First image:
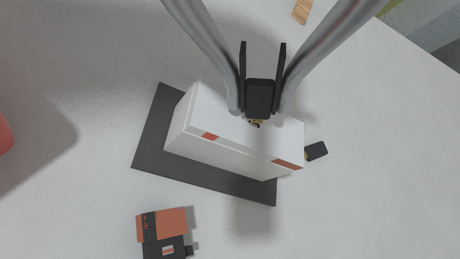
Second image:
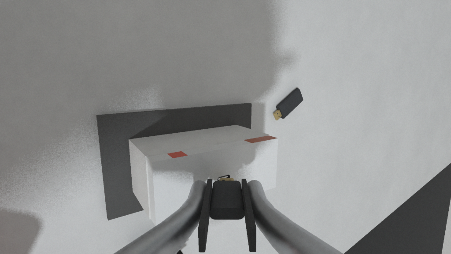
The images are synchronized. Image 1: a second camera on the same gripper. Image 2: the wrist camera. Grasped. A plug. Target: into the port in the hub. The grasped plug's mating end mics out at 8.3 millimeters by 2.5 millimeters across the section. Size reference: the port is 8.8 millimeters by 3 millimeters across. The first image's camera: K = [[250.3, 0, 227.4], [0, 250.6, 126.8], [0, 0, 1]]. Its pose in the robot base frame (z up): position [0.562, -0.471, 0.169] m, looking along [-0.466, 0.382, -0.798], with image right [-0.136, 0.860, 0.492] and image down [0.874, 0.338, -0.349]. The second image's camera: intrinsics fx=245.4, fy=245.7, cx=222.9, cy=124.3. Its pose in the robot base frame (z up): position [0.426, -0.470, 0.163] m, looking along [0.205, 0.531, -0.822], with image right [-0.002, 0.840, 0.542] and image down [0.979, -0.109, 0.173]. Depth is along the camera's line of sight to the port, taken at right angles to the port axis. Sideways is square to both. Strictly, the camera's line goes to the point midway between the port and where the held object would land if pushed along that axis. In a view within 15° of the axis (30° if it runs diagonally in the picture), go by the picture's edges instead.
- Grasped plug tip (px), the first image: (257, 122)
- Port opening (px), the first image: (254, 124)
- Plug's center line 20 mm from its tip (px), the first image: (258, 102)
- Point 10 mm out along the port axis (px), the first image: (263, 118)
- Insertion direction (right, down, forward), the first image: [-0.49, 0.35, 0.80]
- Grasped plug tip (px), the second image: (226, 179)
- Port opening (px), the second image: (223, 178)
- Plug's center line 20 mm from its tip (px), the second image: (226, 195)
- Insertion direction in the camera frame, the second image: [-0.54, -0.17, 0.82]
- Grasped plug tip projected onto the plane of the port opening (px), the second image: (223, 177)
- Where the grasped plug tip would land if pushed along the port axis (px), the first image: (254, 123)
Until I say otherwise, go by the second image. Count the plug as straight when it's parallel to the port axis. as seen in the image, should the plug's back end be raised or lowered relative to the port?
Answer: it should be raised.
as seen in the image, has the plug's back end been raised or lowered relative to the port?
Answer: it's been lowered.
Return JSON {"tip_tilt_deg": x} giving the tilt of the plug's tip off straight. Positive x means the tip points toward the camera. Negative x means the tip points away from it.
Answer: {"tip_tilt_deg": -28}
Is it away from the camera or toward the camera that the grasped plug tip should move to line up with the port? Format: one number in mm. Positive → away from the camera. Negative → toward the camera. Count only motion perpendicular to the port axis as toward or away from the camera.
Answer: +0.1
